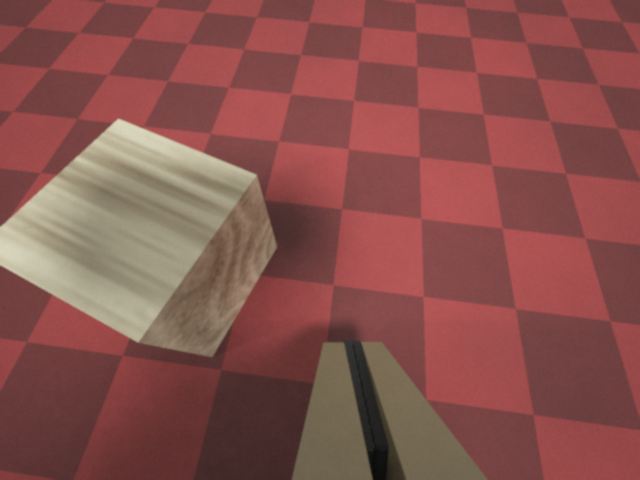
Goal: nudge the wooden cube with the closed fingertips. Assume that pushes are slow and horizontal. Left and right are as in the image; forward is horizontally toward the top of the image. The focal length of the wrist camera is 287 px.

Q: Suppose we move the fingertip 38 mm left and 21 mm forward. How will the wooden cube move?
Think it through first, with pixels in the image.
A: The push goes from (351, 357) to (220, 282).
In the image, it goes mostly left.
The center of mass is at (169, 248). Projected to the push's height, it's at (184, 261).
The push's line passes through the center of mass.
Pushing left, through the center of mass, slides it with almost no turn.
Answer: It slides along with almost no turn.
